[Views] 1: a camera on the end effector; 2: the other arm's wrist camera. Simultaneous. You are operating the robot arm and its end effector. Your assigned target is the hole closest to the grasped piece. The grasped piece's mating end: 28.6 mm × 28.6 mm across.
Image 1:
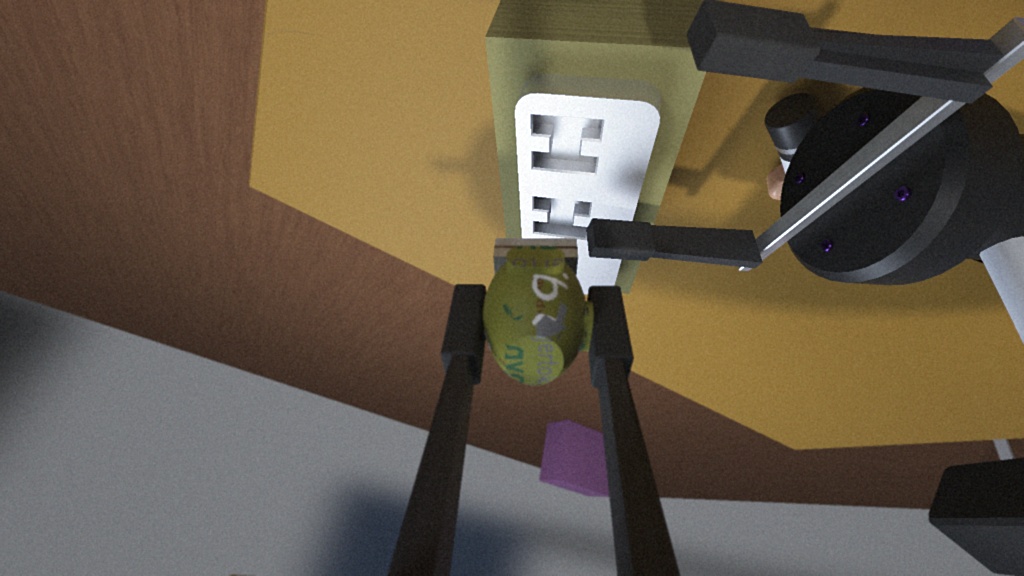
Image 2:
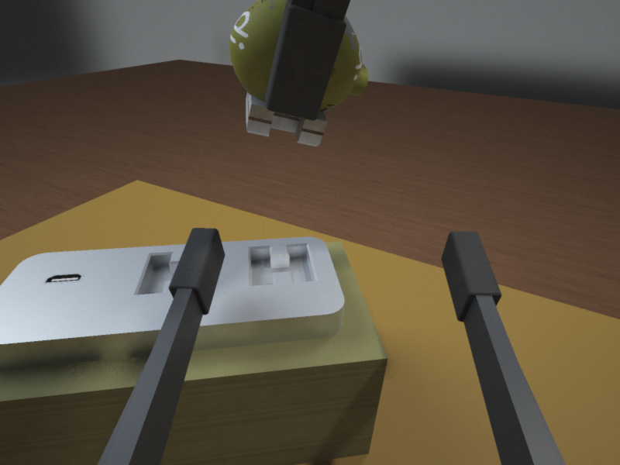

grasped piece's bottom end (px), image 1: [535, 266]
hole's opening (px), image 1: [565, 146]
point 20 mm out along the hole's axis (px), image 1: [558, 177]
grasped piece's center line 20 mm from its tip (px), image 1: [535, 305]
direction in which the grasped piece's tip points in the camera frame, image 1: [0.05, -0.70, 0.71]
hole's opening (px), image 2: [281, 262]
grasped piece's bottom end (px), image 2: [280, 124]
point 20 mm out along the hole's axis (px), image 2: [280, 228]
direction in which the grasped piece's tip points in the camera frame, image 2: [-0.29, 0.74, 0.60]
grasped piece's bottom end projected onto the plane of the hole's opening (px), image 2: [282, 260]
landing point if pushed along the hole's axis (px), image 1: [561, 144]

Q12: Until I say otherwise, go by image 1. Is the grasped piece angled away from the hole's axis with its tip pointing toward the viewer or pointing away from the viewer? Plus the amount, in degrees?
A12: 15° away

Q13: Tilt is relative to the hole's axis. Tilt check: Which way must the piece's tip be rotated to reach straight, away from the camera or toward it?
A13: The tip must be rotated 15° toward the camera.

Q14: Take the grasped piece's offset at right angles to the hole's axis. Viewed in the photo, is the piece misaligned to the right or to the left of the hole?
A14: Left

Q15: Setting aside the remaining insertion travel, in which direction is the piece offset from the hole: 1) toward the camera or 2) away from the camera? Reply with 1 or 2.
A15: 1

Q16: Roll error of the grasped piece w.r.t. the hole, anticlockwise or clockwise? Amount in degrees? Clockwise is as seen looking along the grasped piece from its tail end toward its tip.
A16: 0°

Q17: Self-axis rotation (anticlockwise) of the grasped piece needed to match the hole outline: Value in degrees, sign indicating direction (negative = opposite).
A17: 0

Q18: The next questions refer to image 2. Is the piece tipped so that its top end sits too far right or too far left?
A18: right

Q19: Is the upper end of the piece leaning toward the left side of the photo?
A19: No
